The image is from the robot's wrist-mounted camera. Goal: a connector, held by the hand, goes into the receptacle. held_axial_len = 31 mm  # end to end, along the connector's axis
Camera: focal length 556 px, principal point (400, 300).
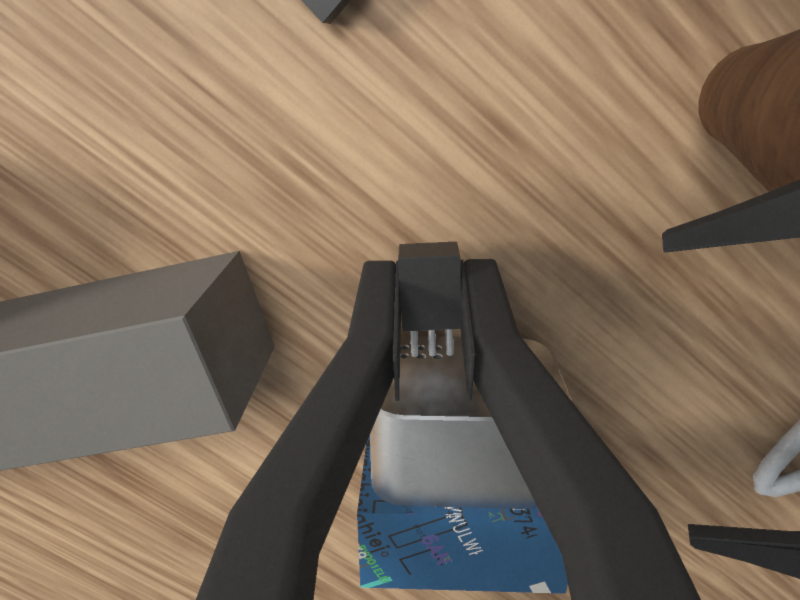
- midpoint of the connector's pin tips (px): (432, 349)
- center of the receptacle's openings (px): (420, 351)
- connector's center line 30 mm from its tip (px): (428, 254)
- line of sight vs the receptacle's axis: 59 degrees
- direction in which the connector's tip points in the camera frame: [0.06, 0.90, 0.44]

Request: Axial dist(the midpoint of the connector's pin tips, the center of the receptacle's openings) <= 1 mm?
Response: no
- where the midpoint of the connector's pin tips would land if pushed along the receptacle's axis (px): (431, 361)

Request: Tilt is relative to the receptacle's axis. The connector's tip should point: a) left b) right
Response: a

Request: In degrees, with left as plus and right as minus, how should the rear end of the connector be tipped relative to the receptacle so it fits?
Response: -3°

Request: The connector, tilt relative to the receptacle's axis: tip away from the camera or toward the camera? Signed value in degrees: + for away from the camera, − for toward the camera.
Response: 1

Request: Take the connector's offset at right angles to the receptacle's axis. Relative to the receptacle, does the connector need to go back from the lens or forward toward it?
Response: Back from the lens, 5.5 mm.

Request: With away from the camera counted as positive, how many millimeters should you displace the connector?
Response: 5.5 mm
